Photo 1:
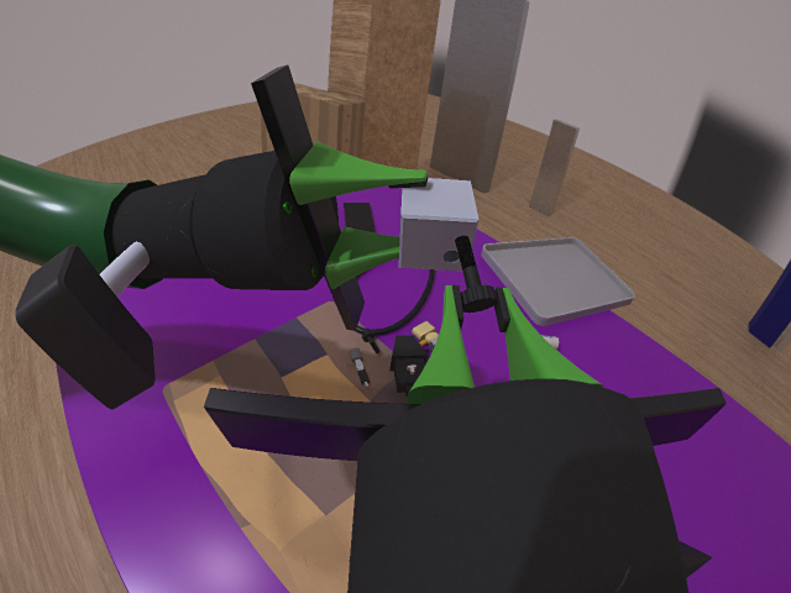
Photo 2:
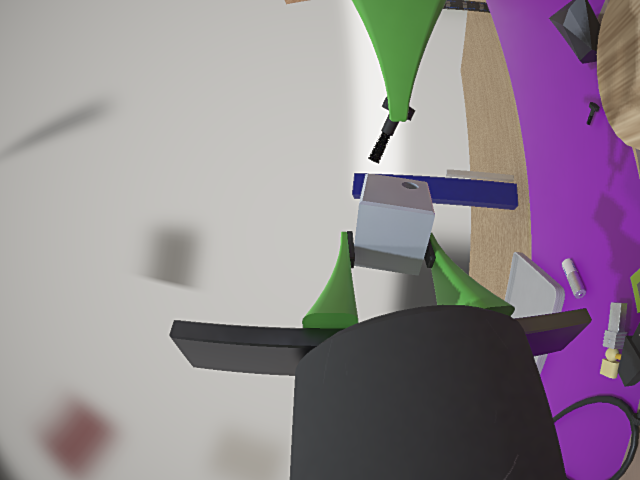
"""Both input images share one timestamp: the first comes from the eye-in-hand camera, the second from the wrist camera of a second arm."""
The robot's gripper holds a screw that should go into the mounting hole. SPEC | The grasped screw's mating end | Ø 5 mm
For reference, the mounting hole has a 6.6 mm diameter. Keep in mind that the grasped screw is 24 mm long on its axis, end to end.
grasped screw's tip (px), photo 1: (461, 238)
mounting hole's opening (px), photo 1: (451, 257)
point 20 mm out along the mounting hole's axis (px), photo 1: (455, 296)
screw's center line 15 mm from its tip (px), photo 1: (472, 278)
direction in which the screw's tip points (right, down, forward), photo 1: [-0.15, -0.91, 0.39]
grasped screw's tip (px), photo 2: (373, 161)
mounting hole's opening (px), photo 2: (409, 185)
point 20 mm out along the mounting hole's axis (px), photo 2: (418, 135)
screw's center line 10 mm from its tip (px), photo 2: (384, 137)
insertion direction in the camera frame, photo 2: [-0.04, 0.83, 0.55]
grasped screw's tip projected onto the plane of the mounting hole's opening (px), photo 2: (371, 178)
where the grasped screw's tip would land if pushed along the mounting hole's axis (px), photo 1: (459, 225)

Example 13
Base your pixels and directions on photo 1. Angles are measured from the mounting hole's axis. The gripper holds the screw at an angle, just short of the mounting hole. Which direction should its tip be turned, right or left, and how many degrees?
Right, 7.0 degrees

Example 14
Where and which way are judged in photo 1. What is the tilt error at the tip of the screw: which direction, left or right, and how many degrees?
Left, 7.0°

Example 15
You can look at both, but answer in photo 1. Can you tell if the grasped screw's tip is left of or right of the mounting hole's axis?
right

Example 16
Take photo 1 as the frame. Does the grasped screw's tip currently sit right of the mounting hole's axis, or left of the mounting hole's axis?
right

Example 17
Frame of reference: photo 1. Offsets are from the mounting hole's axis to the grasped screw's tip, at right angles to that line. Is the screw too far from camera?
No

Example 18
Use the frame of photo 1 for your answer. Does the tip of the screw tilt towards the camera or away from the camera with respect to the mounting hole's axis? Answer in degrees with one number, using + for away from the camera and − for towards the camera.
-20.9

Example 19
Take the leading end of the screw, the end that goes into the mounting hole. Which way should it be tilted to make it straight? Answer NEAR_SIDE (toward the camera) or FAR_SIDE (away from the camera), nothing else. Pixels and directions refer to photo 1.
FAR_SIDE

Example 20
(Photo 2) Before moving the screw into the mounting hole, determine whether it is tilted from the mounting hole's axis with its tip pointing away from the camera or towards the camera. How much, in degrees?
12.9° towards

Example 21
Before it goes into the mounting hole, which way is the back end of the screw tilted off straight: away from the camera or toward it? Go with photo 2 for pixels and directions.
The back end is tilted 12.9° away from the camera.

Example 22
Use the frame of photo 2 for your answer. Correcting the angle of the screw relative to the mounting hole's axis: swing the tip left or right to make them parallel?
right

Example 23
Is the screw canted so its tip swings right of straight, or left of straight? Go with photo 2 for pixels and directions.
Left
